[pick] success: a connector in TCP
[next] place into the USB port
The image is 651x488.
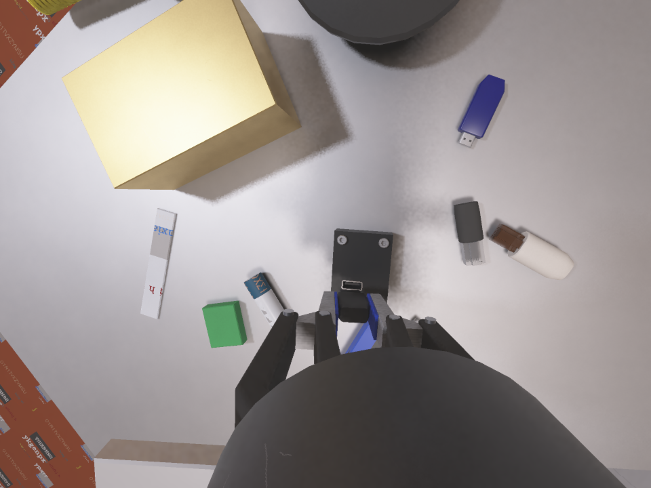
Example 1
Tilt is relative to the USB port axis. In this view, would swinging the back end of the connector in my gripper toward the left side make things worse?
No
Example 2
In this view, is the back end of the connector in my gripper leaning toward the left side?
No
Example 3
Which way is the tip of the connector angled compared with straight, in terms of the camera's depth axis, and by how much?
Away from the camera, 1.9°
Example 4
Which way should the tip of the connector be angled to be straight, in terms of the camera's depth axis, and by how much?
Toward the camera, 1.9°
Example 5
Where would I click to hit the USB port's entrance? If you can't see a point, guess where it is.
(352, 285)
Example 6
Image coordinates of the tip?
(349, 293)
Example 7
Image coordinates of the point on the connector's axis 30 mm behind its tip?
(353, 311)
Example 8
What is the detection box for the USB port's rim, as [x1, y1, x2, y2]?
[342, 281, 361, 289]
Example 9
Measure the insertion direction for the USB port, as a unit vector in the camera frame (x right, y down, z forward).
[0.15, -0.16, 0.98]
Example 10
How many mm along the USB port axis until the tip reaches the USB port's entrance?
19.9 mm
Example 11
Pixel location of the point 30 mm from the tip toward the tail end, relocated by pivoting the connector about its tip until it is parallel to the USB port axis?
(345, 311)
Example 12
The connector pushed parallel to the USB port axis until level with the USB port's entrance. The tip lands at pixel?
(352, 283)
